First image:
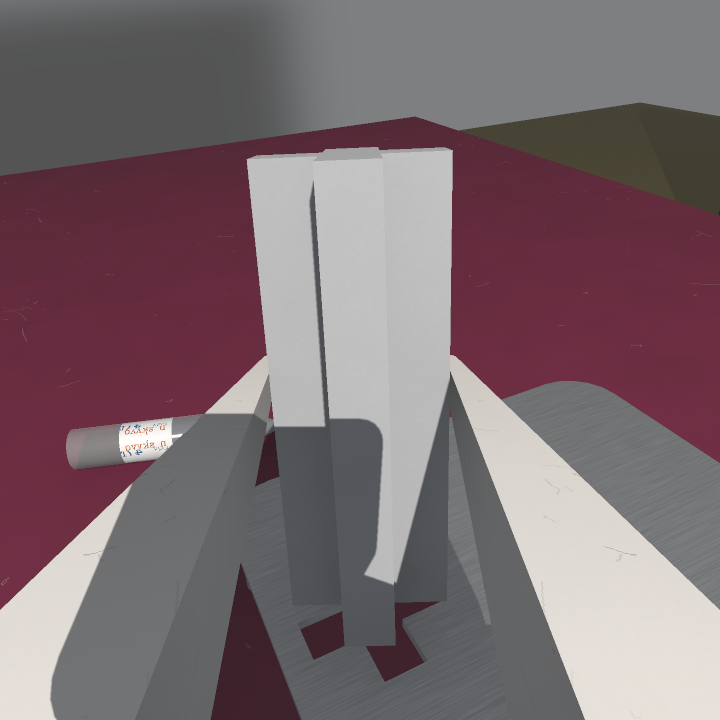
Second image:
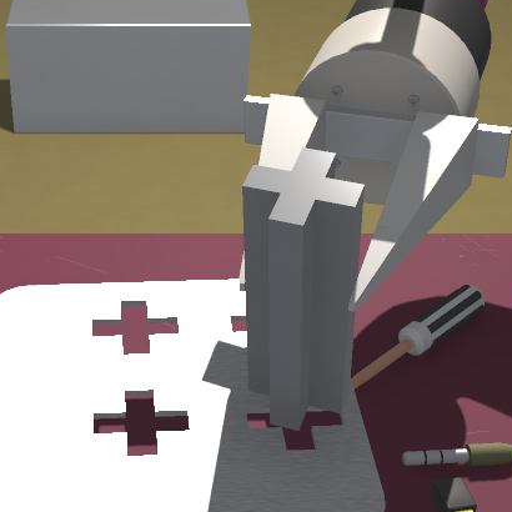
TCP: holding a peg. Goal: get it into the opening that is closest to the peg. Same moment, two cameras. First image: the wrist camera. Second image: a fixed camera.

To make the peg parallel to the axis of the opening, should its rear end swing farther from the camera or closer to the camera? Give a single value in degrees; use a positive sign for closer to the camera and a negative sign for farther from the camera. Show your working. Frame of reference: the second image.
If it were straight, the peg would be seen about 49° from end-on
It's seen about 40° from end-on
Its rear end leans 49 - 40 = 9° closer to the camera, so its tip points farther from the camera
Answer: -9

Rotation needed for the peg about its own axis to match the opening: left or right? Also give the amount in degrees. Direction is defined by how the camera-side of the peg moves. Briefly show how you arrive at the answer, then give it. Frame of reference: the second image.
Across its tip, its midline runs from (252, 380) to (345, 402)
Matched to the opening, that would run from (250, 395) to (346, 386)
So it's rolled about 25° left
Answer: right, 25°

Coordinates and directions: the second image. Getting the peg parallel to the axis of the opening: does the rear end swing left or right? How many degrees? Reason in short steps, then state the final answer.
Tip at (298, 391)
50 mm back along its center line: (300, 308)
If it were straight, that would be at (308, 296)
The difference has a component of 7.0 px left
At about 2.58 px/mm, that's 7.0 / 2.58 = 2.7 mm
Its rear end leans asin(2.7 / 50) = 3° that way, so its tip points right
Answer: right, 3°

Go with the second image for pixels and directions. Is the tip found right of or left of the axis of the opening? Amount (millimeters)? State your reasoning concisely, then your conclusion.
Tip at (298, 391), opening at (294, 416)
Gap along the axis ≈ 12.8 mm
Pushed straight in, it lands at (296, 413)
Its miss has a component of 1.2 px right
Scale that way ≈ 2.36 px/mm
Offset = 1.2 / 2.36 = 0.5 mm
Answer: right, 0.5 mm

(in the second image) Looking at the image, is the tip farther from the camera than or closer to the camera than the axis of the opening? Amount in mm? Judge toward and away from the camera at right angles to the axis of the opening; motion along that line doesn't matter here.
farther, 1.8 mm
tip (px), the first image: (369, 586)
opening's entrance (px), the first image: (372, 611)
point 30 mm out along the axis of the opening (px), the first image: (366, 536)
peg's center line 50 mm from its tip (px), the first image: (362, 422)
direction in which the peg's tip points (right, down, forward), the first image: [0.04, 0.93, 0.37]
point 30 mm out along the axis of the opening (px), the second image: (300, 362)
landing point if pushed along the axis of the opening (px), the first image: (371, 616)

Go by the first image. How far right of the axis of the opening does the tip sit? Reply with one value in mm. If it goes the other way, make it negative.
-0.2

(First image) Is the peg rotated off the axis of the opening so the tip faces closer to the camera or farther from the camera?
closer
